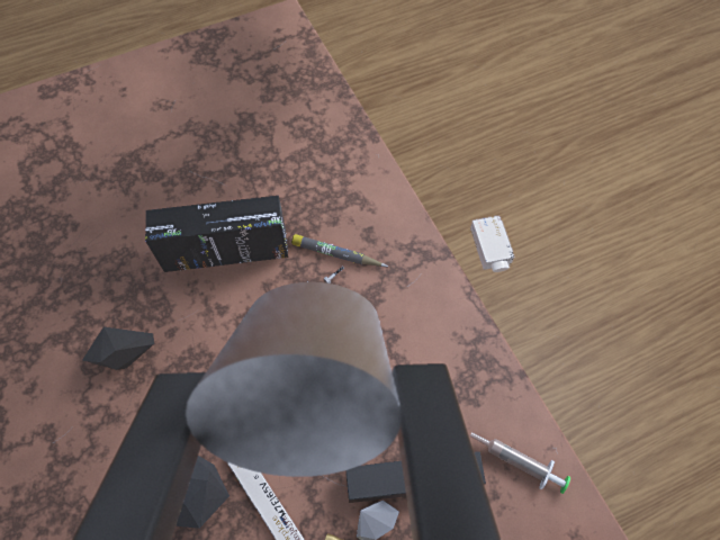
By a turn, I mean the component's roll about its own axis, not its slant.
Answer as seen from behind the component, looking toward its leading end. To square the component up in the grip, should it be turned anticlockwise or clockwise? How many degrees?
Anticlockwise, 4°
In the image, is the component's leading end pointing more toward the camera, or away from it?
Away
